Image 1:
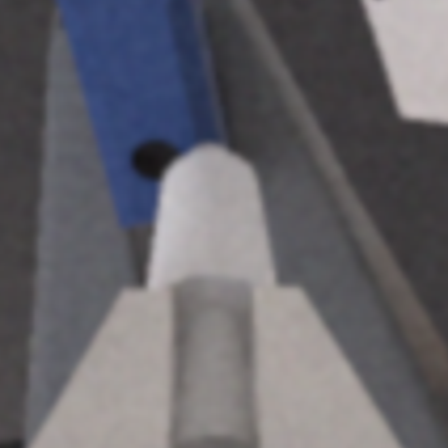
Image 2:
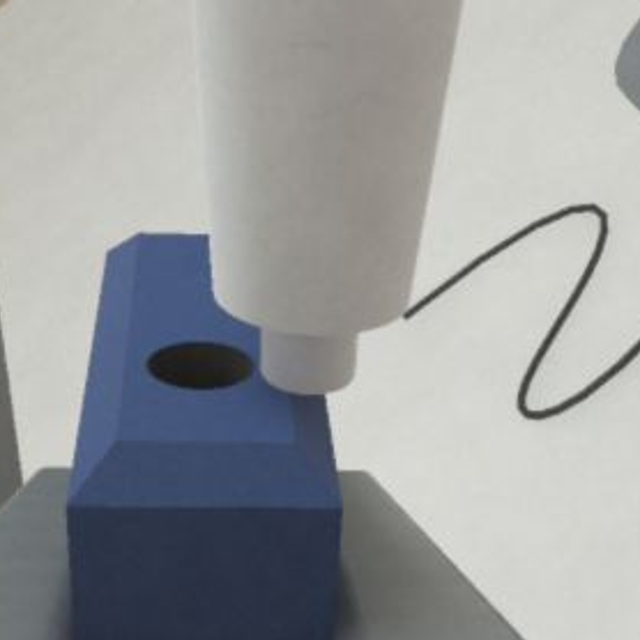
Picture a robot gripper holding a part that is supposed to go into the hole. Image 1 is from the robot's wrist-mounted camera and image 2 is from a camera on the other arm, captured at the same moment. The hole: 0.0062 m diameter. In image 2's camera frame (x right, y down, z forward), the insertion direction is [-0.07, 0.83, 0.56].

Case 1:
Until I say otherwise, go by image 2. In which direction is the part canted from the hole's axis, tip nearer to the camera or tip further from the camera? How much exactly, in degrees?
0°
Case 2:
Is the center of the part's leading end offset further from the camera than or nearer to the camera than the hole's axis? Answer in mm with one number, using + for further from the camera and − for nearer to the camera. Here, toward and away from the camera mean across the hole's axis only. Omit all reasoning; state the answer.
-0.9
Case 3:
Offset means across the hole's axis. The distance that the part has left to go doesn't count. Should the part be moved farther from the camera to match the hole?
Yes
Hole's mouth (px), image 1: (156, 160)
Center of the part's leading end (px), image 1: (210, 162)
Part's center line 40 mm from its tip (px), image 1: (214, 415)
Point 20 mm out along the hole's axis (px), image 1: (153, 274)
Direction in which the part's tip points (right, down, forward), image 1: [-0.06, -0.66, 0.75]
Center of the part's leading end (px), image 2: (308, 373)
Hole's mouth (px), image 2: (200, 364)
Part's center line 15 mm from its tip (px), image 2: (321, 109)
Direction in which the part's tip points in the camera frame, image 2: [-0.07, 0.83, 0.56]
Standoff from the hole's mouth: 0.2 mm
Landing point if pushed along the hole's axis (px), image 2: (308, 375)
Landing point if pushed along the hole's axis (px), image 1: (210, 161)
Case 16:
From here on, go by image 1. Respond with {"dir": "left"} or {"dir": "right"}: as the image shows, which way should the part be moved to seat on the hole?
{"dir": "left"}
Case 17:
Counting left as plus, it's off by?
-6.2 mm
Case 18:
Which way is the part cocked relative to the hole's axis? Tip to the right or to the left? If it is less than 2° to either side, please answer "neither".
neither
